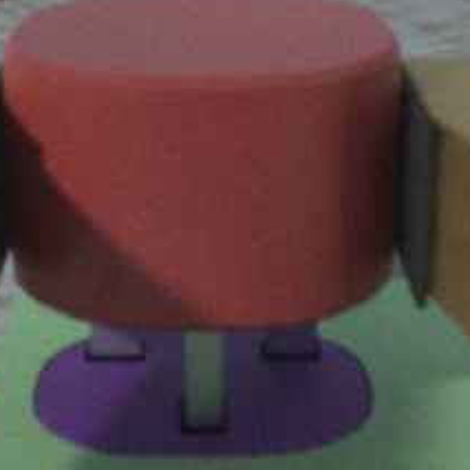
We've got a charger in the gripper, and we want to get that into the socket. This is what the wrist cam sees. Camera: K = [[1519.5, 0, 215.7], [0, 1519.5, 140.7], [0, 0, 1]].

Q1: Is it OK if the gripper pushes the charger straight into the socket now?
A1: Yes. It's lined up and straight, so push it straight in.
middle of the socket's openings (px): (203, 385)
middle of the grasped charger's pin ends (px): (204, 383)
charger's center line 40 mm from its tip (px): (202, 61)
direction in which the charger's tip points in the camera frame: [0.00, 0.96, 0.30]
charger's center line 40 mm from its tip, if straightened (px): (202, 61)
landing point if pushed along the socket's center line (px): (204, 385)
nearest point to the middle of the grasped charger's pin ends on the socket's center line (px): (203, 384)
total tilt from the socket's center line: 0.1 degrees
